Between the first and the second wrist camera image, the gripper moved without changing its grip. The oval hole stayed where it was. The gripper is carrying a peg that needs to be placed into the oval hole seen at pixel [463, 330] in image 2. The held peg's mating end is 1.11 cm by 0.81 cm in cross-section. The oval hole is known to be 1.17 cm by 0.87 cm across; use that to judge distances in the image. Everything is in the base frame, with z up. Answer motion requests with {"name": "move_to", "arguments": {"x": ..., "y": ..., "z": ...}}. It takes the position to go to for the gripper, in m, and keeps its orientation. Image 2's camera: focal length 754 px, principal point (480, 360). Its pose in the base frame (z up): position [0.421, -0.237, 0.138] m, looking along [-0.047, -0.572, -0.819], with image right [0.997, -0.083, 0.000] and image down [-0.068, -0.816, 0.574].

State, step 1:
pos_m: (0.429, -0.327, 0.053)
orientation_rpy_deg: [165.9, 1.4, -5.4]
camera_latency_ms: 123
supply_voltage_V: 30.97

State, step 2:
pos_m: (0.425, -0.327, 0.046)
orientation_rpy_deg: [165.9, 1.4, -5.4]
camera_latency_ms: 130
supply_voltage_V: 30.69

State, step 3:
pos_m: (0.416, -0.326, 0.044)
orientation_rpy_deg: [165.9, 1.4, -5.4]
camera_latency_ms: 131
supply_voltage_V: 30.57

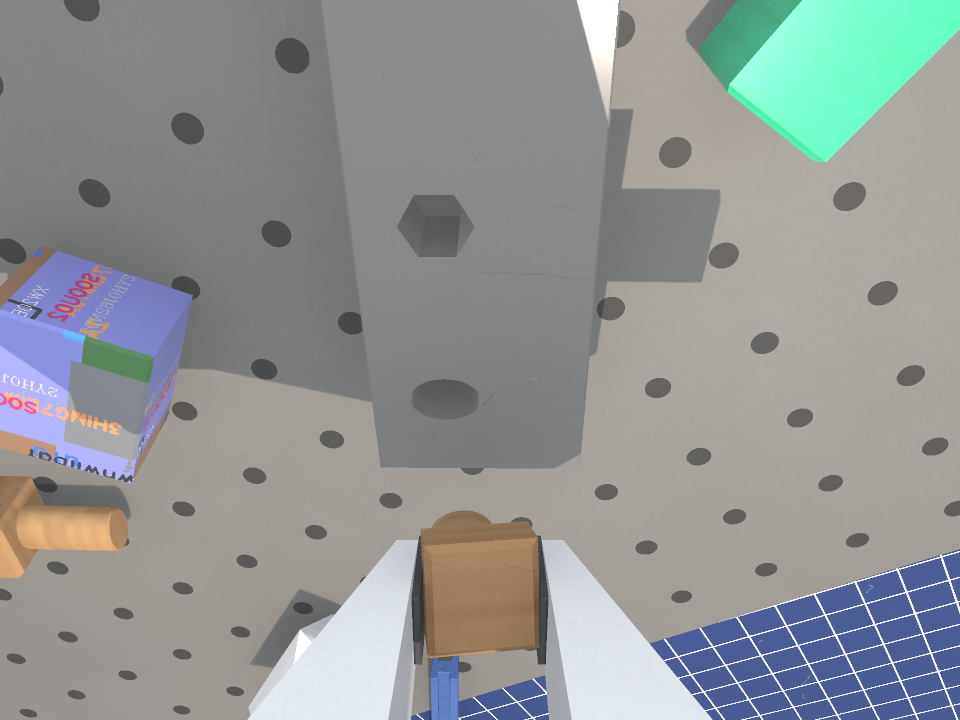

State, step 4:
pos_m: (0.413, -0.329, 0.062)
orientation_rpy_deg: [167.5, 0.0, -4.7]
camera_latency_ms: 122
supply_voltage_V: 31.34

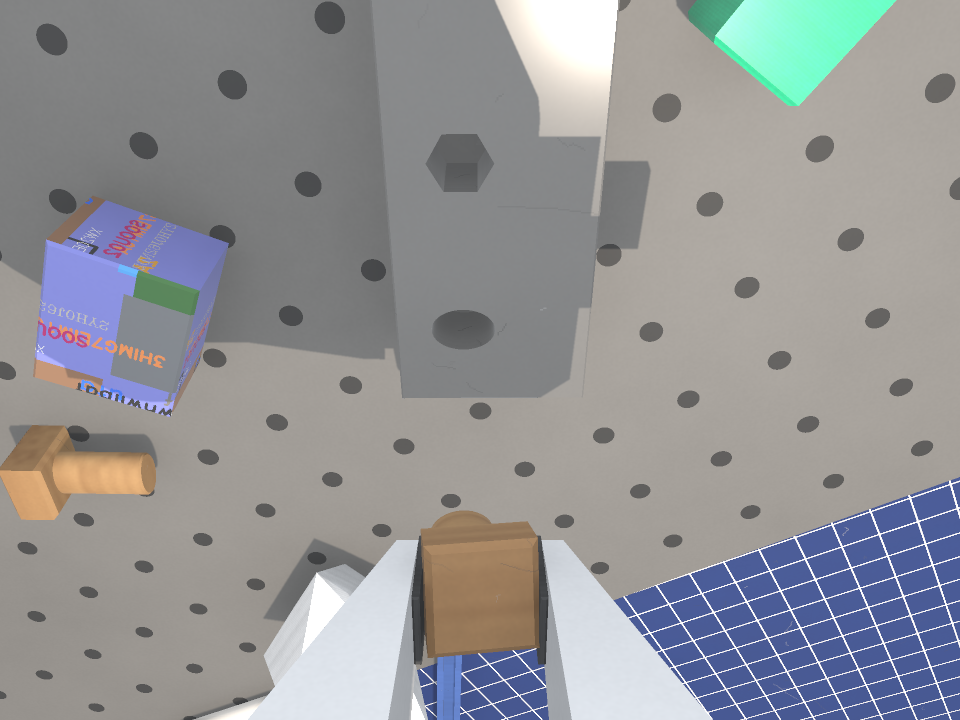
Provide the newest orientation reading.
[167.5, 0.0, -4.7]

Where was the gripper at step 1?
(0.429, -0.327, 0.053)

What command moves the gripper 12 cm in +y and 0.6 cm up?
{"name": "move_to", "arguments": {"x": 0.413, "y": -0.209, "z": 0.068}}

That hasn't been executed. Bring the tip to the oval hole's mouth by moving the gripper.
{"name": "move_to", "arguments": {"x": 0.415, "y": -0.305, "z": 0.035}}
